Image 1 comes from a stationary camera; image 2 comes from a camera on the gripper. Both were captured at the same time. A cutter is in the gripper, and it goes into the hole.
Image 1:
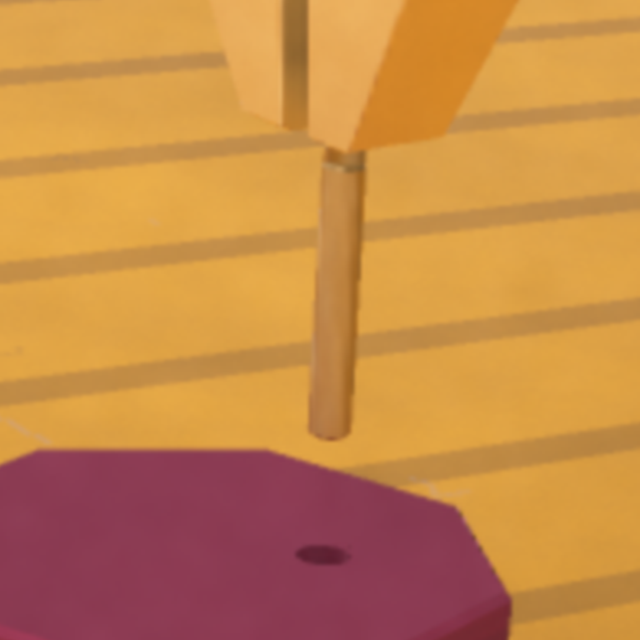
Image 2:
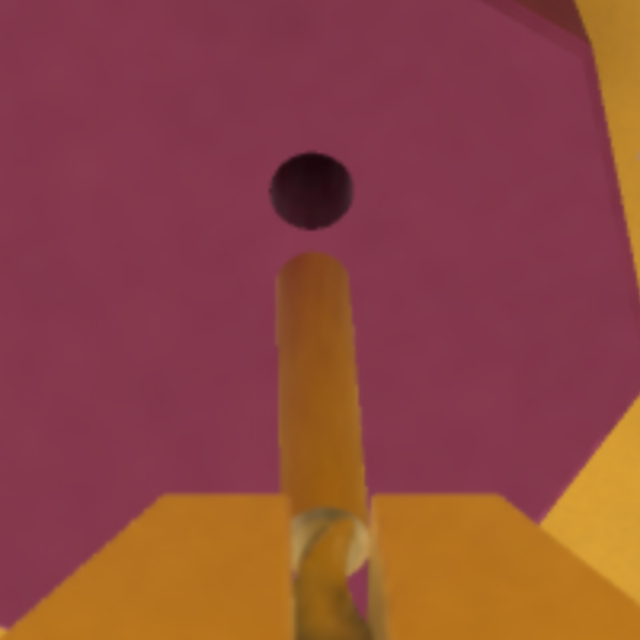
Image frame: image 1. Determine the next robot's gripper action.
It's lined up and straight, so push it straight in.
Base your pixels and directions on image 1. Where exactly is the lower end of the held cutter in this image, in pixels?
[329, 434]
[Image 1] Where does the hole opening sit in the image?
[322, 555]
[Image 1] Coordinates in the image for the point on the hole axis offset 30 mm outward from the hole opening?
[342, 257]
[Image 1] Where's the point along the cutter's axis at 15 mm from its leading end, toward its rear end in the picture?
[337, 284]
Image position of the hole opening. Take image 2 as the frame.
[311, 191]
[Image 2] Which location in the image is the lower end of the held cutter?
[312, 281]
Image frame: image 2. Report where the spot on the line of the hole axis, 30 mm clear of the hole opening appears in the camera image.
[325, 439]
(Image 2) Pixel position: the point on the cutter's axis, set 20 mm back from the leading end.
[321, 468]
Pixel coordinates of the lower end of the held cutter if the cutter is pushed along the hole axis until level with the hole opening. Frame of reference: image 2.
[308, 191]
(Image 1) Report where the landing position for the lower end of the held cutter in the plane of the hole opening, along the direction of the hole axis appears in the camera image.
[321, 554]
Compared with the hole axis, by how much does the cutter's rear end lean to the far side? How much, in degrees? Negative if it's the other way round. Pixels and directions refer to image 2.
1
